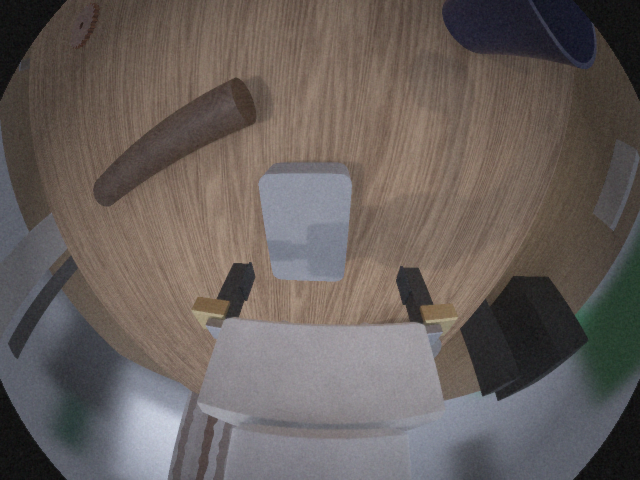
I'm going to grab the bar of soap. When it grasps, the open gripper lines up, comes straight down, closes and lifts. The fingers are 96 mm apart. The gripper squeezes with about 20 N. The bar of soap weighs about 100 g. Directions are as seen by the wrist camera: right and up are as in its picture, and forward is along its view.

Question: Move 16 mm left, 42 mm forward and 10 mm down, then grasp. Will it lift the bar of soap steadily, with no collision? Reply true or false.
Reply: false

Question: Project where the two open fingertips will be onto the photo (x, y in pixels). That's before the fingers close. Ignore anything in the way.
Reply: (250, 274) and (362, 277)

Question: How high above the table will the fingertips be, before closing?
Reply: 19 mm

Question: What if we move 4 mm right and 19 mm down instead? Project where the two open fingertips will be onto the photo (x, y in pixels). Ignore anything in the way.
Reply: (261, 296) and (402, 299)

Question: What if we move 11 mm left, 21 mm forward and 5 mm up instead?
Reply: (248, 258) and (374, 262)

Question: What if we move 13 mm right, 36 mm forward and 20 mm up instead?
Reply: (282, 239) and (398, 241)

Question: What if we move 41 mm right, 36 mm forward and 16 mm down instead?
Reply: (316, 283) and (425, 283)
